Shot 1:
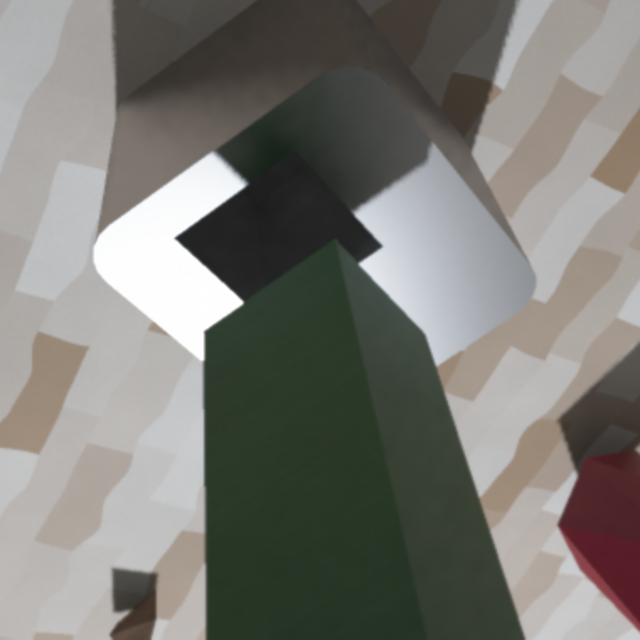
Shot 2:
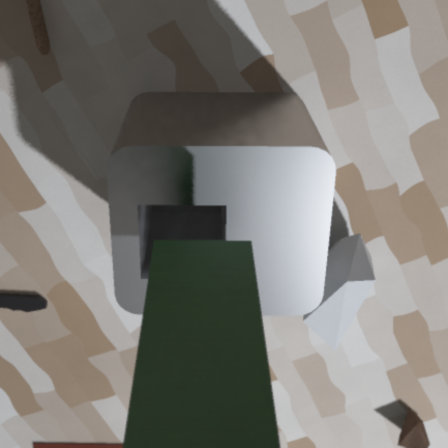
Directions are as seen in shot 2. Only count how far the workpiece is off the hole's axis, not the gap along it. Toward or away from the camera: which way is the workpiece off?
Toward the camera

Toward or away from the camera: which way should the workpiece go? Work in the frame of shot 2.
Away from the camera

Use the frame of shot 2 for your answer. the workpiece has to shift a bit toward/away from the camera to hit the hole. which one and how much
away, 1 mm

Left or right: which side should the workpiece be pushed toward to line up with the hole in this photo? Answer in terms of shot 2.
left

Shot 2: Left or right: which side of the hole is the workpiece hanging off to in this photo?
right
